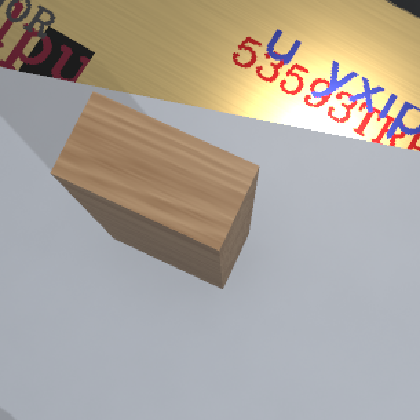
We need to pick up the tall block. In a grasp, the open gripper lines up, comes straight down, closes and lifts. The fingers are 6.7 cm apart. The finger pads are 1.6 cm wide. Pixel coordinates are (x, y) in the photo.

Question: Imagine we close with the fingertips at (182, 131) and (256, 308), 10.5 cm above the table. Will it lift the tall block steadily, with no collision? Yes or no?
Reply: No
